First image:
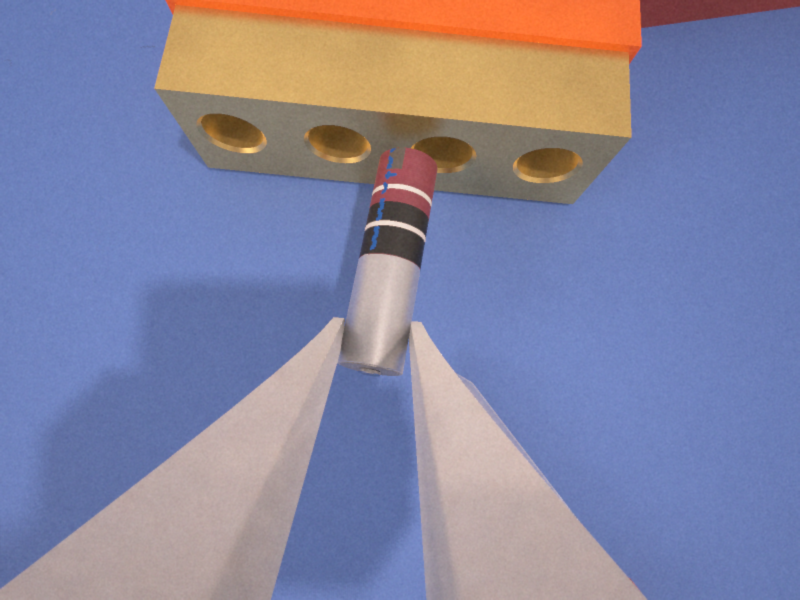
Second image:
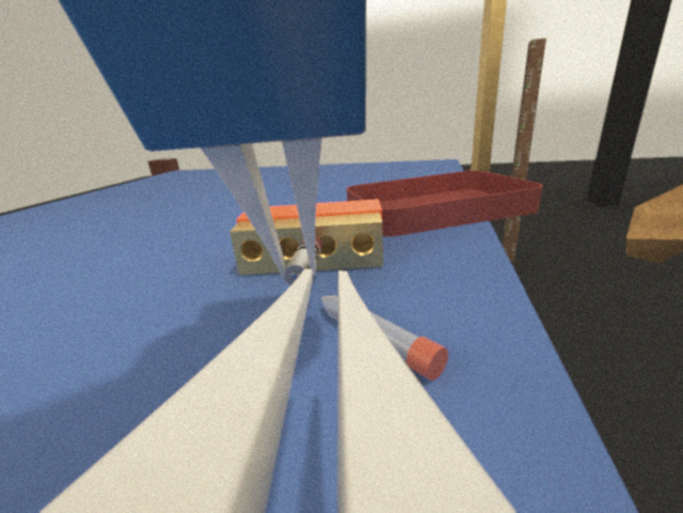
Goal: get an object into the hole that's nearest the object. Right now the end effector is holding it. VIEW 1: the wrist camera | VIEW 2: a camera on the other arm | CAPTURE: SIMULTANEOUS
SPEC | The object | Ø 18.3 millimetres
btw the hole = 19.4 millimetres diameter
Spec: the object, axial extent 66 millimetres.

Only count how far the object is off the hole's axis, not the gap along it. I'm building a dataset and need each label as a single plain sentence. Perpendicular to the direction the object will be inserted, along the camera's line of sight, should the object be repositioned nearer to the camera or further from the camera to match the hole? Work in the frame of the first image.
It should be repositioned further from the camera.
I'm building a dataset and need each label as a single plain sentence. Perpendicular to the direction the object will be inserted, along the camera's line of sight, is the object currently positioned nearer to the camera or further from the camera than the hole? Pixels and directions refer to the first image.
It is positioned nearer to the camera.
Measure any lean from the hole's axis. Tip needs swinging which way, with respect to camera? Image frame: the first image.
Toward the camera.
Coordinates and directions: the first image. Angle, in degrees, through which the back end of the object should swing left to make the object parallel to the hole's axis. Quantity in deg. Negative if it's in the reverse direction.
-4.5
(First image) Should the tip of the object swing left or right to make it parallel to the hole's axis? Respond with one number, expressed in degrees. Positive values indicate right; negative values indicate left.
-4.5
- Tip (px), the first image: [408, 164]
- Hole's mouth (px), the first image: [442, 156]
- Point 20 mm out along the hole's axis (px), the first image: [438, 212]
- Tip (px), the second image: [312, 244]
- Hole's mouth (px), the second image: [325, 246]
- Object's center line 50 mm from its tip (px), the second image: [300, 267]
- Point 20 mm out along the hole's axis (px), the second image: [323, 254]
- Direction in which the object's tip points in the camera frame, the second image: [0.10, -0.38, 0.92]
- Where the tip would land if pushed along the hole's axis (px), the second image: [312, 241]
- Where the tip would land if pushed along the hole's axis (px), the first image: [410, 144]
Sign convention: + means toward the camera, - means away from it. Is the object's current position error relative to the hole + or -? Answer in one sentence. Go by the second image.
The error is +.
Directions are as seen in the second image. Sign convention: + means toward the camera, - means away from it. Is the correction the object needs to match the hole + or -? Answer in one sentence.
The correction is -.
